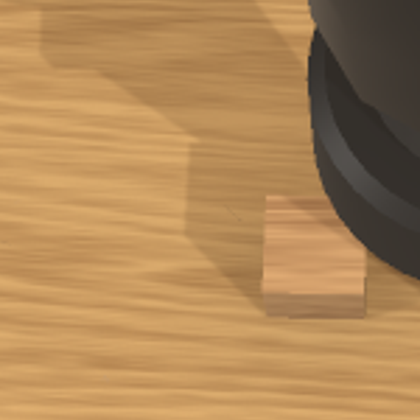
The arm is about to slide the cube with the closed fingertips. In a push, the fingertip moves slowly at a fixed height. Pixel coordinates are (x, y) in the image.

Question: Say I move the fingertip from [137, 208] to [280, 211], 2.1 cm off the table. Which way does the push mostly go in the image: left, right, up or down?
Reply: right

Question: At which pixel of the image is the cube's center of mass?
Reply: [316, 258]

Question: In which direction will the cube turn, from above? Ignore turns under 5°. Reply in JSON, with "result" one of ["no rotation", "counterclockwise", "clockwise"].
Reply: {"result": "clockwise"}
